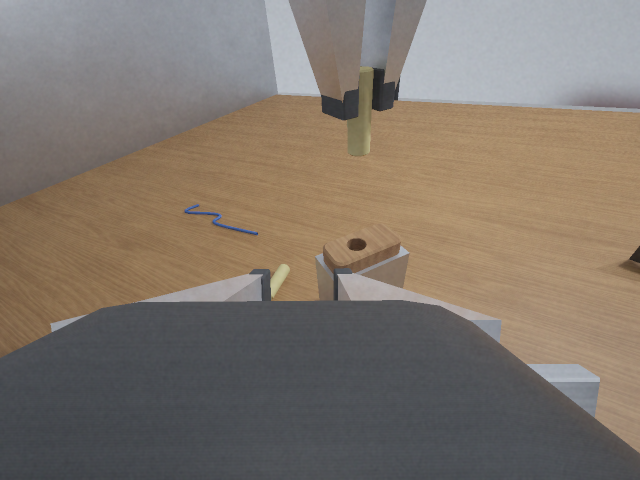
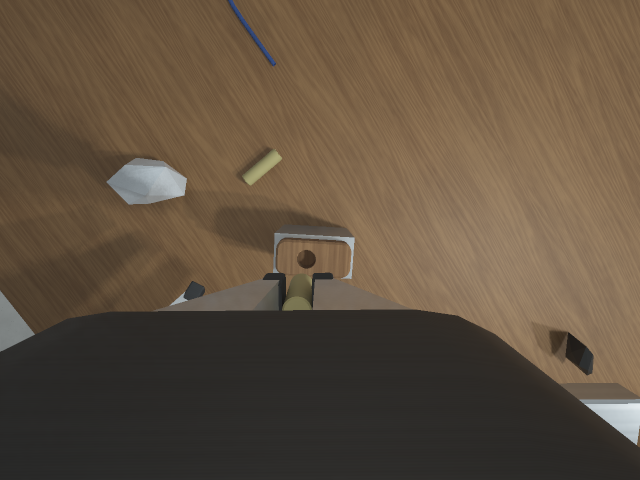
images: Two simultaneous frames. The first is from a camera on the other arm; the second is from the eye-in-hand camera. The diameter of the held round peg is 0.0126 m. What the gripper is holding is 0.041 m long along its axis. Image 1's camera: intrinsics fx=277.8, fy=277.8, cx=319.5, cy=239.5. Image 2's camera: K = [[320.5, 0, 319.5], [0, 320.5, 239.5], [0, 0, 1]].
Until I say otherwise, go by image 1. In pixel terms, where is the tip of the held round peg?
(358, 152)
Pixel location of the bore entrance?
(356, 244)
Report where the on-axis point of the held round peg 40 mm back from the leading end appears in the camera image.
(360, 71)
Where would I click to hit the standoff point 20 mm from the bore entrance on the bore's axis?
(356, 221)
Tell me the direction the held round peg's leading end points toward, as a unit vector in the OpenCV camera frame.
[0.07, 0.78, 0.63]
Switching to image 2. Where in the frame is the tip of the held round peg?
(301, 284)
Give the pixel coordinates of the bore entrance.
(306, 259)
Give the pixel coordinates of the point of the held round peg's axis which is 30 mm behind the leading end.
(298, 302)
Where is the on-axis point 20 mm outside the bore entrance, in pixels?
(305, 265)
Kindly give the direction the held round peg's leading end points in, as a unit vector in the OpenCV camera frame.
[-0.01, -0.14, 0.99]
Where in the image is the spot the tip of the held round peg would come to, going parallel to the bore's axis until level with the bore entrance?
(306, 259)
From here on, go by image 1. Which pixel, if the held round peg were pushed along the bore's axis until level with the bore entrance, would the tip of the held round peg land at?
(356, 244)
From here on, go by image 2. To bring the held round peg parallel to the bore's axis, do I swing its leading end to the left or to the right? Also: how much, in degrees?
0°
